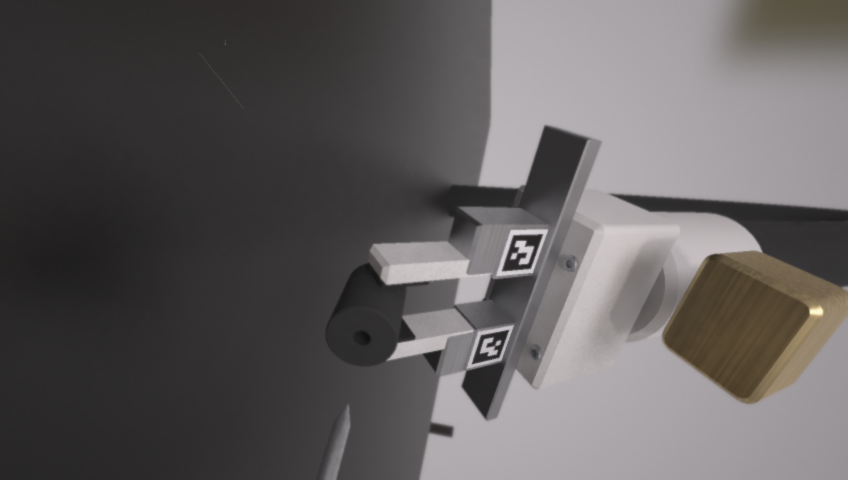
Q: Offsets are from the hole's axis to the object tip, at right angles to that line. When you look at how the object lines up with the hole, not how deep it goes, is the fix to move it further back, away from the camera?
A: No
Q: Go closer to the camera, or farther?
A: Closer.
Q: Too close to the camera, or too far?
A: Too far.
